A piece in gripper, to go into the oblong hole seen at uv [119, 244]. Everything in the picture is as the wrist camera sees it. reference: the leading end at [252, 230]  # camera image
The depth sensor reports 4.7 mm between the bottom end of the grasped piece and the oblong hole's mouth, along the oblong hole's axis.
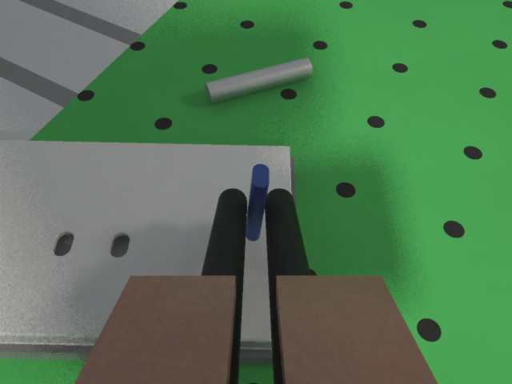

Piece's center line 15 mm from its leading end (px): [256, 204]
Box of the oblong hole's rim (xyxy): [109, 232, 129, 256]
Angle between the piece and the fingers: 54°
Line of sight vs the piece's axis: 31°
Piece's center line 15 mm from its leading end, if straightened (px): [253, 202]
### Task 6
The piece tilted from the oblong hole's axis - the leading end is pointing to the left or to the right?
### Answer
Left
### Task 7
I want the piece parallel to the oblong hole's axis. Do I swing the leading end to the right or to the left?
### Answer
Right
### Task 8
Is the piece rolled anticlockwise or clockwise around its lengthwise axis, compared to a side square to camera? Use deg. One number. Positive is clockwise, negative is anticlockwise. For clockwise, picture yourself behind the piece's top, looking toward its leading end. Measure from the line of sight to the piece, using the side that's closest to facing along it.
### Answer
-7
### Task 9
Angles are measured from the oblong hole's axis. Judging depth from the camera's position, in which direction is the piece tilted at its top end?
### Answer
Toward the camera's position
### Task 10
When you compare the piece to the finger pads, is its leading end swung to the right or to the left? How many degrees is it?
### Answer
5° left
